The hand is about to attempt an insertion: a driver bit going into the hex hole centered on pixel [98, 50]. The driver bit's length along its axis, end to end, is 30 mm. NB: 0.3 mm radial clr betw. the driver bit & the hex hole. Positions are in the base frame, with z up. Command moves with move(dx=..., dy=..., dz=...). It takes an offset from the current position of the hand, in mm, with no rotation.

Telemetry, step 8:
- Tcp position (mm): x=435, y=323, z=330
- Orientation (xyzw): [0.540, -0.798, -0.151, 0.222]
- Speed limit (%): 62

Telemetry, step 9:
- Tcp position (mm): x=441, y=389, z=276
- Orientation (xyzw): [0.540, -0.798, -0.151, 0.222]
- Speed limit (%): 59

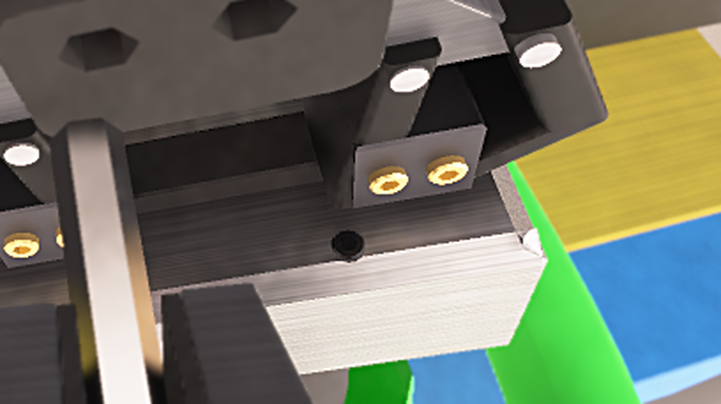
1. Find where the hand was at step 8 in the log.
x=435, y=323, z=330
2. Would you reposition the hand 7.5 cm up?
move(dx=0, dy=0, dz=75)
